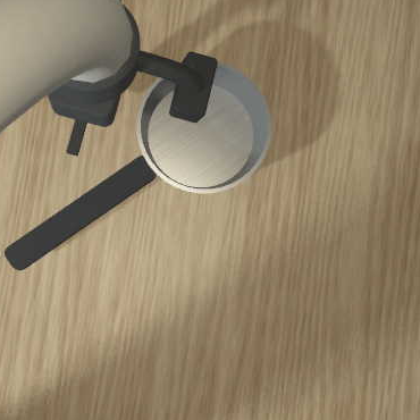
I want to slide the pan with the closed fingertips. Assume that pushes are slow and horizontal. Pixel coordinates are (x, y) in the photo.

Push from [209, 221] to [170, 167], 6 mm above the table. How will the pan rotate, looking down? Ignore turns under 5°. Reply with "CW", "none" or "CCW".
CW

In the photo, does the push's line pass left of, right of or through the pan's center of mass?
Left of it

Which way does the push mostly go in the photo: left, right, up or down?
up
